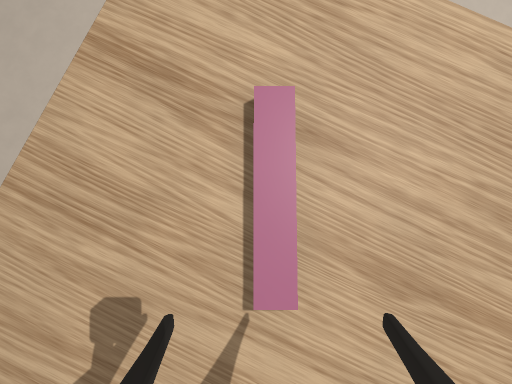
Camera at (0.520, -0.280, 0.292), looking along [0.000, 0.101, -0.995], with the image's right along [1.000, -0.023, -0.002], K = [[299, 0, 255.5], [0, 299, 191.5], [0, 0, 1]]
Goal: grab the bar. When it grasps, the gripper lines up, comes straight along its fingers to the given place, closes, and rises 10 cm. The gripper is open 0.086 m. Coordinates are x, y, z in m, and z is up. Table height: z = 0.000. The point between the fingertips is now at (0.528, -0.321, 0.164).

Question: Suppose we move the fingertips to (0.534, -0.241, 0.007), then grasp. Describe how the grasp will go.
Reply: It's held firmly, and lifts cleanly.
